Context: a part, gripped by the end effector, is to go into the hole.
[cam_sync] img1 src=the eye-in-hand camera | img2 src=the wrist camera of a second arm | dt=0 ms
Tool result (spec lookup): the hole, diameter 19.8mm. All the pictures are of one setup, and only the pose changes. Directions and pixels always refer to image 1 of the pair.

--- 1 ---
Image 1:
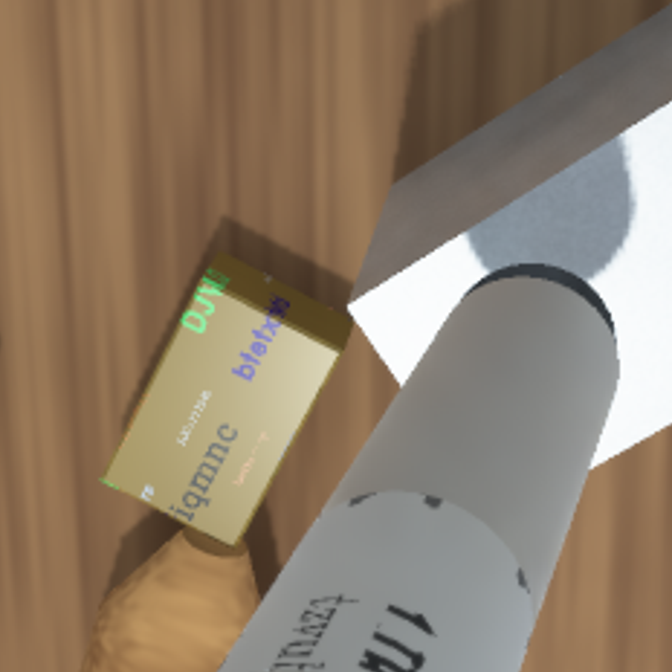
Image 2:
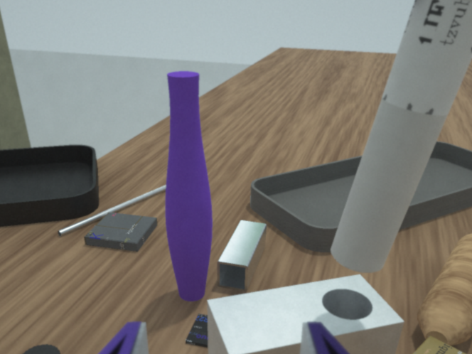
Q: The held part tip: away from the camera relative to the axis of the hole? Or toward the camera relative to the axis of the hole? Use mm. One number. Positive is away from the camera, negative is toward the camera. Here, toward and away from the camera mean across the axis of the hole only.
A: -6
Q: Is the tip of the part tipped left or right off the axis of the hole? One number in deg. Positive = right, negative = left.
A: 9
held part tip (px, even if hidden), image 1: (527, 362)
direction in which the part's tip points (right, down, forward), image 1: [0.30, -0.37, 0.88]

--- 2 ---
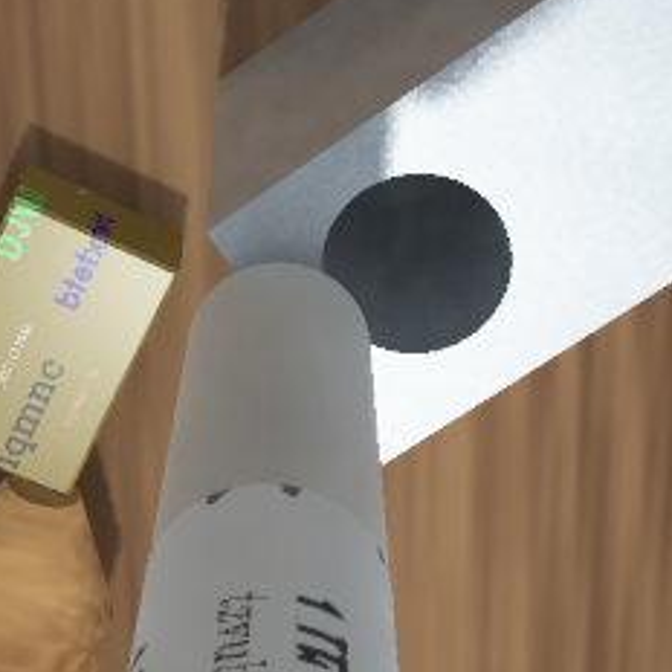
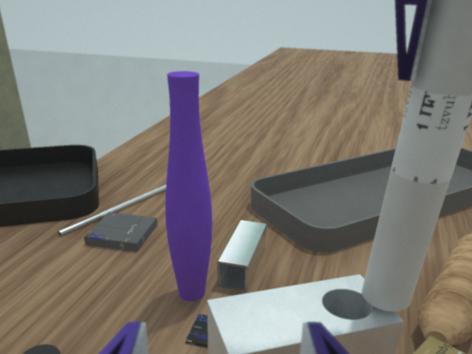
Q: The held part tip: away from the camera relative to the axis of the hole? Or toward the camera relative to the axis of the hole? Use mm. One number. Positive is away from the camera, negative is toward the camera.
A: 7
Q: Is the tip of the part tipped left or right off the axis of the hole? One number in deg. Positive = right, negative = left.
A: 1
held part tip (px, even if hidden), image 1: (279, 346)
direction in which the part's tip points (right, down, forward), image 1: [0.03, -0.39, 0.92]

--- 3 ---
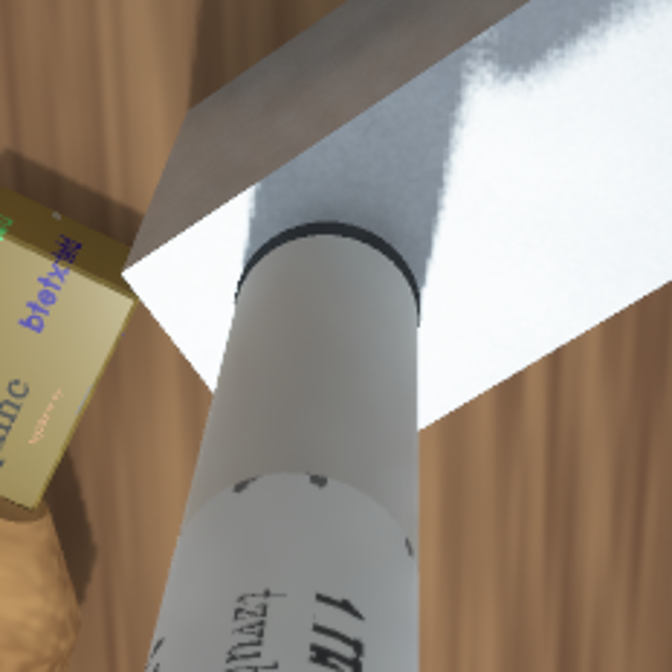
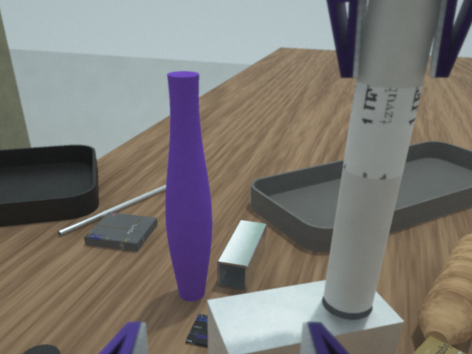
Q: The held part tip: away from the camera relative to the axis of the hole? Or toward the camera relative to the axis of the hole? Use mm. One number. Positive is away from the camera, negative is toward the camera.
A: 0
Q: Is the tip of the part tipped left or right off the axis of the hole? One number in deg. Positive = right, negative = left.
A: 0
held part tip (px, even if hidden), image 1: (326, 318)
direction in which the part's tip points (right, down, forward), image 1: [0.08, -0.43, 0.90]

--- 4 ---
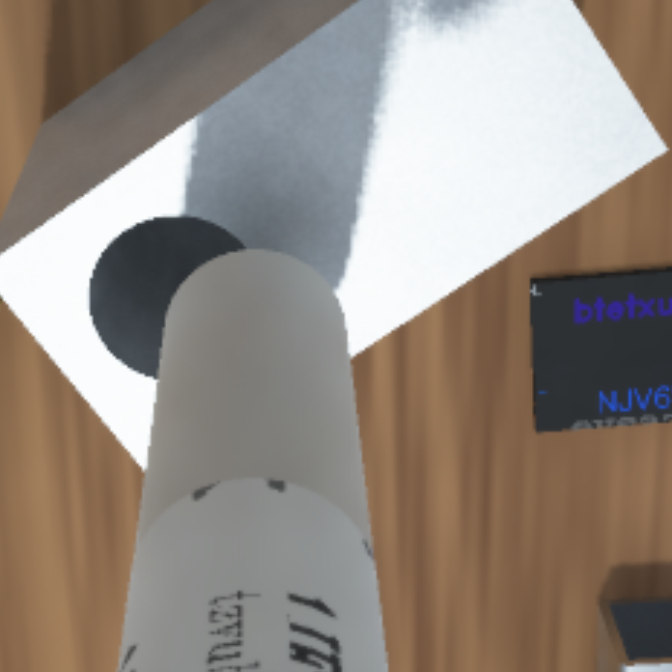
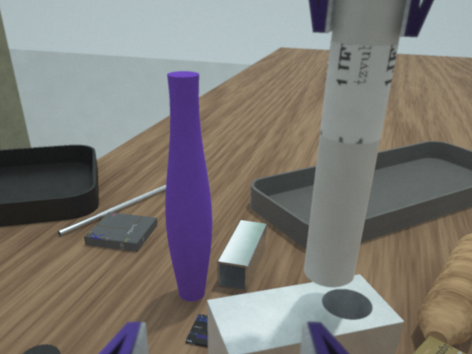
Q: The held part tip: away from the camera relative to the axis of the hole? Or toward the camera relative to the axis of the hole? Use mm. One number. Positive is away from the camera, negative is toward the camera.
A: -2
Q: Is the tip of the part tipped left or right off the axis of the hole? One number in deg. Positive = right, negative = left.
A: 0
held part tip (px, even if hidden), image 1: (255, 333)
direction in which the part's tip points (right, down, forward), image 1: [0.00, -0.41, 0.91]

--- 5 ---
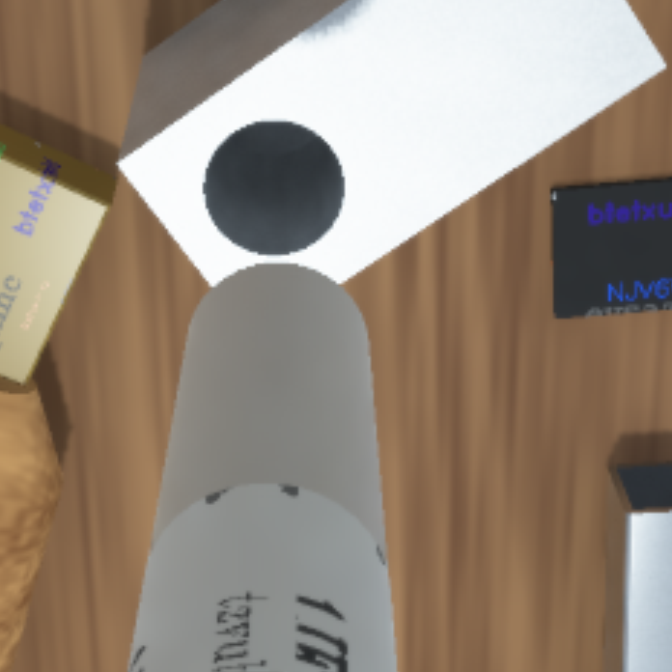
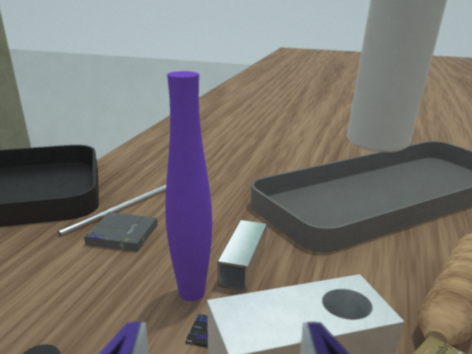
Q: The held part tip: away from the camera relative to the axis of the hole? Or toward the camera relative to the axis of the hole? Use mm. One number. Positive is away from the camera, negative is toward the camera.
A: -4
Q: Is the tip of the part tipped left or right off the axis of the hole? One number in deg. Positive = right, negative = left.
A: 1
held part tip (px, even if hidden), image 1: (277, 345)
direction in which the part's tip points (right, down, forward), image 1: [0.02, -0.40, 0.92]

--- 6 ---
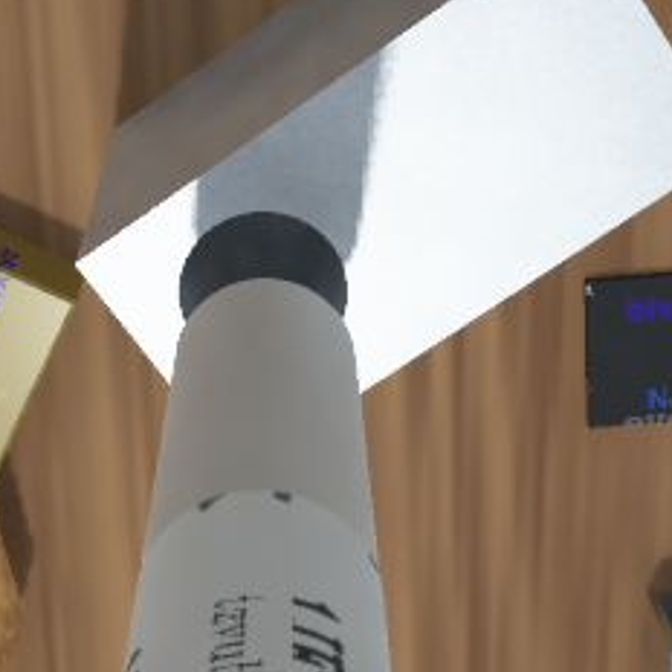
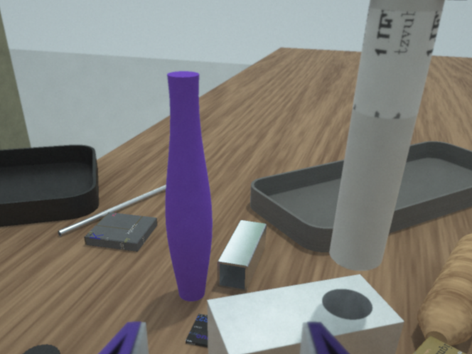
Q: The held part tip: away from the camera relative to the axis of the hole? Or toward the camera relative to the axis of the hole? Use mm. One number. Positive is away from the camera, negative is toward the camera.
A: 0
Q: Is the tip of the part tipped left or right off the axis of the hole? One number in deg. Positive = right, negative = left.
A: 1
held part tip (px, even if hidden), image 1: (265, 362)
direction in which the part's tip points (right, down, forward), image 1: [0.01, -0.37, 0.93]
